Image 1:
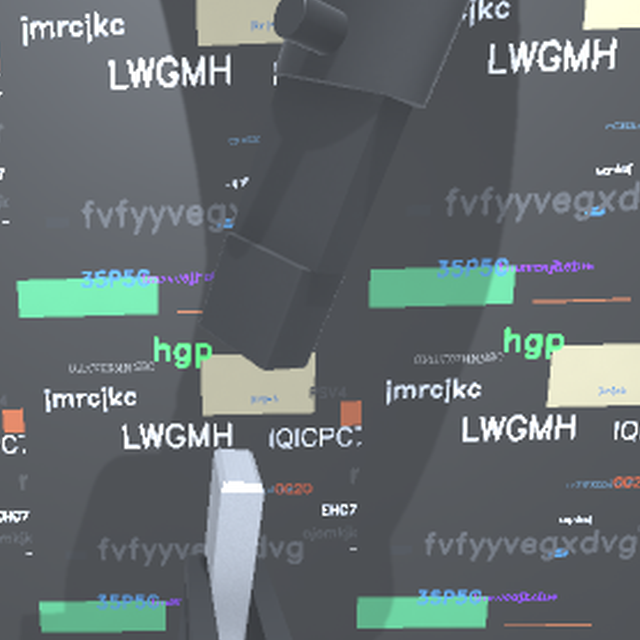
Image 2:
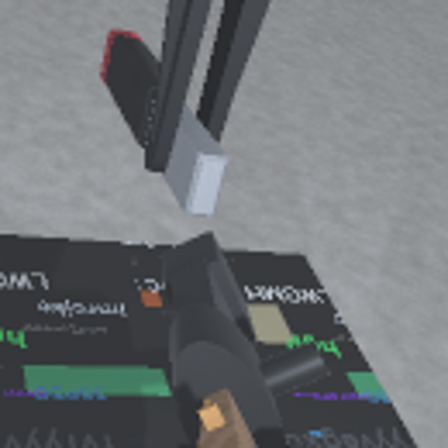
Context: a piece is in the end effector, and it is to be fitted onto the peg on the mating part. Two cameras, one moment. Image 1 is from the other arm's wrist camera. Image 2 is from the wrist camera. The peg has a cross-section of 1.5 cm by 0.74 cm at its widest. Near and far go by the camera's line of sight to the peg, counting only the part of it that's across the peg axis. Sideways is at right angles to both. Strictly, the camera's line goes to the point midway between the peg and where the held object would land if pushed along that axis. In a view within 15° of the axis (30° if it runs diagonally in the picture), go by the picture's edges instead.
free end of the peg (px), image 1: (238, 465)
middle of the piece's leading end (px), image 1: (250, 346)
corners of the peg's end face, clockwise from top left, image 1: (217, 447), (250, 448), (262, 485), (224, 483)
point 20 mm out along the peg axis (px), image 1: (250, 359)
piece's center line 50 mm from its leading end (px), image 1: (356, 51)
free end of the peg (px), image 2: (207, 188)
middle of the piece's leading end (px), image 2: (204, 280)
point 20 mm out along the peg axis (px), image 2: (232, 225)
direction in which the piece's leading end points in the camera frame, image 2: [0.01, -0.28, 0.96]
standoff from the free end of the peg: 18.3 mm
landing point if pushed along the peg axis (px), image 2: (184, 243)
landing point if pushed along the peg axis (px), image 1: (241, 432)

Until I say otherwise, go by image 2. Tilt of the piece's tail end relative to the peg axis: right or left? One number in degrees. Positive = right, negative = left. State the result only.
-5

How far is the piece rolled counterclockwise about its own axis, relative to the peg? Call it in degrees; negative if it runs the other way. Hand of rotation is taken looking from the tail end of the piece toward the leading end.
36

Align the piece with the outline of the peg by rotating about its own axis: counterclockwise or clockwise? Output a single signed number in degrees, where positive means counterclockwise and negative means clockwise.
-36

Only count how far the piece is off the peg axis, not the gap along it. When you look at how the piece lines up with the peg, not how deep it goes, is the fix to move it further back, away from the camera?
No

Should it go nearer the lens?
Yes

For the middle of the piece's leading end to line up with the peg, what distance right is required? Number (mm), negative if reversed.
10.9

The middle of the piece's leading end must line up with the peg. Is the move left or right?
right

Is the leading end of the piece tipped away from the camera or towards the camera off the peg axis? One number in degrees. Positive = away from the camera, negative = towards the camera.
12

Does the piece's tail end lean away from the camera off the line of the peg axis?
no

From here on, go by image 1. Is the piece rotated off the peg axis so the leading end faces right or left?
left

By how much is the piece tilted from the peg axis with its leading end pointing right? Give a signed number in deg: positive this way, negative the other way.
-13

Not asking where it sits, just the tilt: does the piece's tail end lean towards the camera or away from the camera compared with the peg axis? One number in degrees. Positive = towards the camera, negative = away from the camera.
3

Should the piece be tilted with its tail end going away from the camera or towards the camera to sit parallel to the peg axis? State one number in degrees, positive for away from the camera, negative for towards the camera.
3
